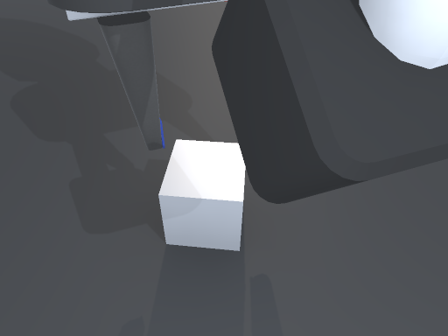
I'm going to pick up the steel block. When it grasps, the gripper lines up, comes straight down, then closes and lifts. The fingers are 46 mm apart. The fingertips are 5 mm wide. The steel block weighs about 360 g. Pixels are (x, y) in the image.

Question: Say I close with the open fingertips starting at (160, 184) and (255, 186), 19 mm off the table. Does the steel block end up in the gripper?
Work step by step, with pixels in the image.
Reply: Way in: clear.
The fingers overlap it by 15 mm from their tips.
Width at the pads: 35 mm
Once gripped, the pads press on it head-on.
Weight: about 360 g
Center of mass: (206, 193), 3 mm horizontally from the middle of where it's gripped
The pads can hold that.
Answer: Yes
